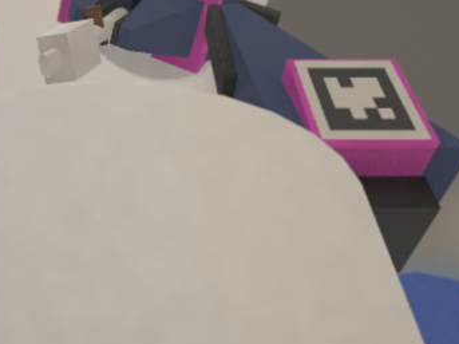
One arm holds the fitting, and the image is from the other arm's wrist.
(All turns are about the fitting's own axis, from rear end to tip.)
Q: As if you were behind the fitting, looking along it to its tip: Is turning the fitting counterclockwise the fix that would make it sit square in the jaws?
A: Yes
